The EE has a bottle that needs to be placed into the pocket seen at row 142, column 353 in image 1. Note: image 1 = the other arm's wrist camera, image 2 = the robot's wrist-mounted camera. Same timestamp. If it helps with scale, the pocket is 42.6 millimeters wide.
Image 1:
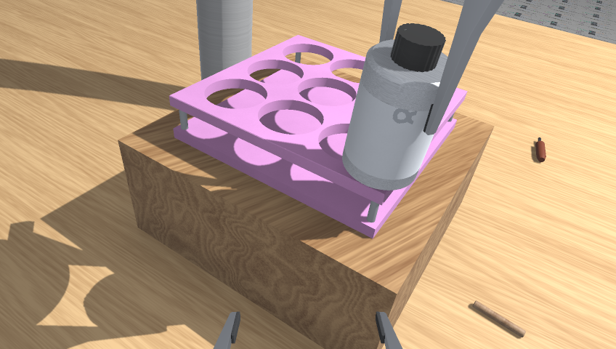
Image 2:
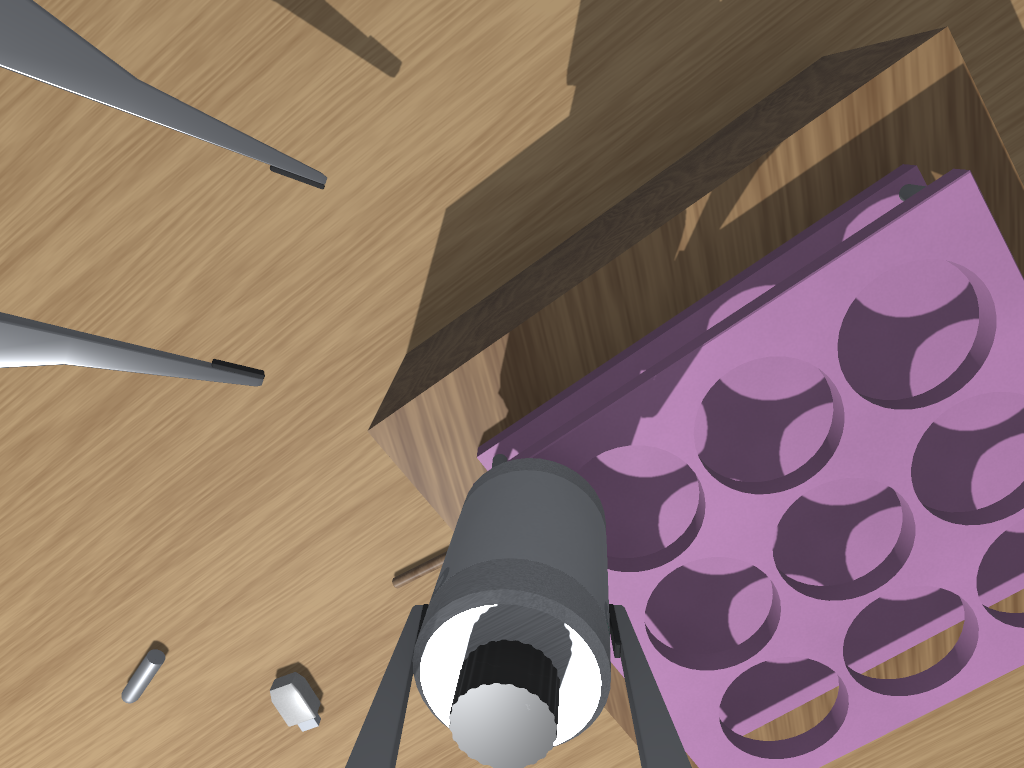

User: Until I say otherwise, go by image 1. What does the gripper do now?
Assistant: Tilt the bottle's tail end 3° to the left and 5° away from the viewer, pivoting on its leading end. Shift the bottle 17 mm to the left and 24 mm away from the viewer. Then push it straight in.
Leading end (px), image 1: (378, 165)
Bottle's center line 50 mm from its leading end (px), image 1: (404, 87)
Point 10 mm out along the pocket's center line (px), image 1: (355, 128)
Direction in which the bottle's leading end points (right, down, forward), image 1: [-0.12, 0.71, 0.69]
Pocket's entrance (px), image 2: (633, 510)
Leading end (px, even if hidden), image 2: (533, 520)
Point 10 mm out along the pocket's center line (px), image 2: (638, 528)
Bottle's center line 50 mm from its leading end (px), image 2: (516, 634)
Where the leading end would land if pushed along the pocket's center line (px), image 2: (533, 511)
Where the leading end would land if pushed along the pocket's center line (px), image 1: (377, 172)
